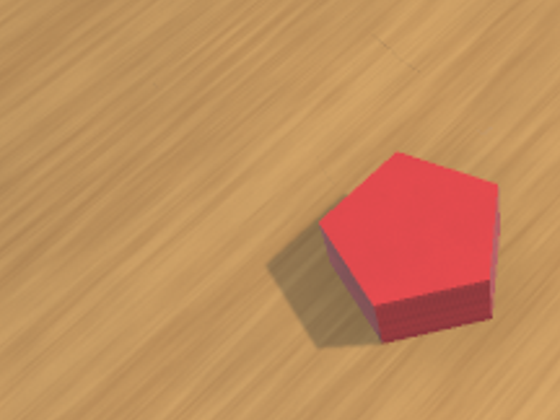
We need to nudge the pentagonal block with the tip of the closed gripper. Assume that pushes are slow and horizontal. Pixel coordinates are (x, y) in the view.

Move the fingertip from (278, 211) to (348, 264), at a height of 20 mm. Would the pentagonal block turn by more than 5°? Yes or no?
Yes

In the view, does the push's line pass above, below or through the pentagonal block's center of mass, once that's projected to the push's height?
Below it

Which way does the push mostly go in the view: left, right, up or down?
right
